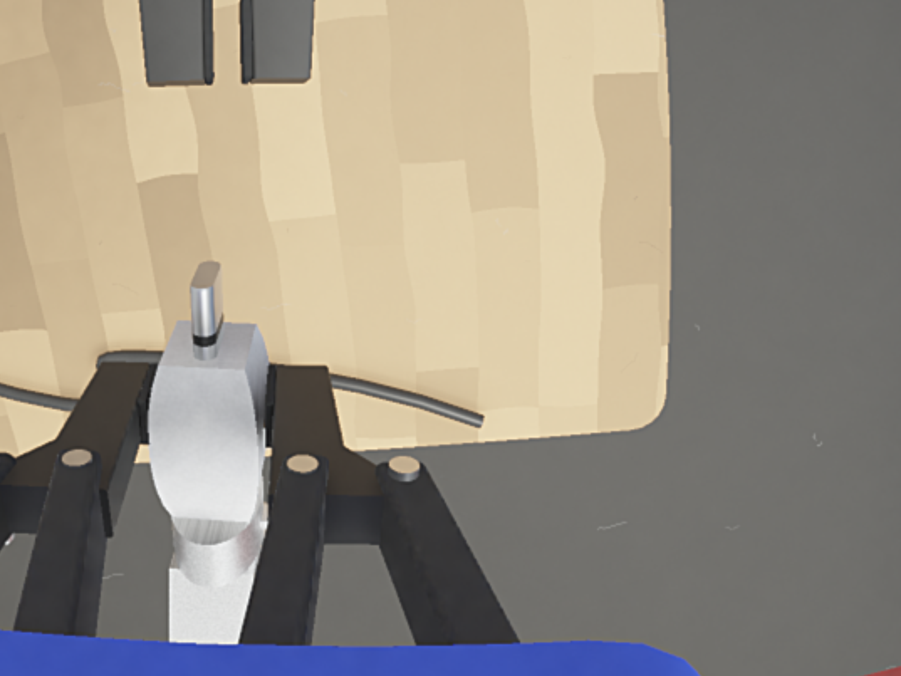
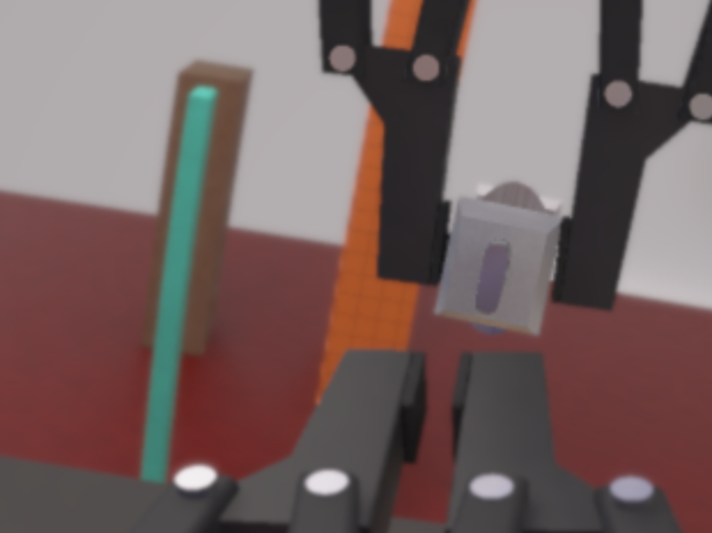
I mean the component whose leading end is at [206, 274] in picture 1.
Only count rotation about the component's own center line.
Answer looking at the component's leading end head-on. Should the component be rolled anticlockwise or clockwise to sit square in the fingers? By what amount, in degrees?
4° anticlockwise

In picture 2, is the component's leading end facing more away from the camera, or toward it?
toward

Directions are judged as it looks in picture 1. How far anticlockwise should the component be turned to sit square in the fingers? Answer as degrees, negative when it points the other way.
4

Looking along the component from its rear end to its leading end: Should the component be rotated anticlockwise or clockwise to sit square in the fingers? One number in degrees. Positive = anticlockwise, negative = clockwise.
-4
